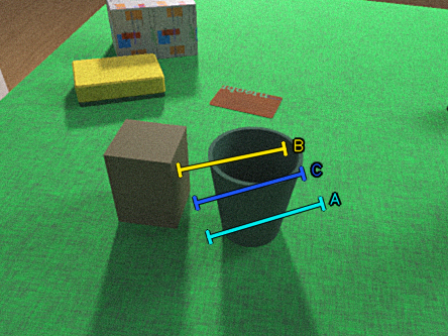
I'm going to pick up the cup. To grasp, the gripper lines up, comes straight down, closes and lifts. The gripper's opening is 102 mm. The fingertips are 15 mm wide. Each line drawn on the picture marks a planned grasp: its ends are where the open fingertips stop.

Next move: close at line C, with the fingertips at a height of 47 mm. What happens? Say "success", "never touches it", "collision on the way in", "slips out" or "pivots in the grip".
success
